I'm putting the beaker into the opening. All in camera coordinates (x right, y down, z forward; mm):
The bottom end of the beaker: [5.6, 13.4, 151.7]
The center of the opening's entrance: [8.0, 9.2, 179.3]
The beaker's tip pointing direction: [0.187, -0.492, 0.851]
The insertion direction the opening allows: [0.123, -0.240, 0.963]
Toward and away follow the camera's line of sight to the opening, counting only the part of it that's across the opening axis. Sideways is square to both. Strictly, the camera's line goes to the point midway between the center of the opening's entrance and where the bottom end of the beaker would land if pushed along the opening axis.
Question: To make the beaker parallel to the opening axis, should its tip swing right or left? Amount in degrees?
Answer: Left, 0.1°
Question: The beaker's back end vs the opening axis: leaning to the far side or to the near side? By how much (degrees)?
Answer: Far side, 16.3°
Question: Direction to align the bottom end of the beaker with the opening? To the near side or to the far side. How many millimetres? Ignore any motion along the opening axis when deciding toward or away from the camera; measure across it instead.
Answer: Far side, 2.8 mm
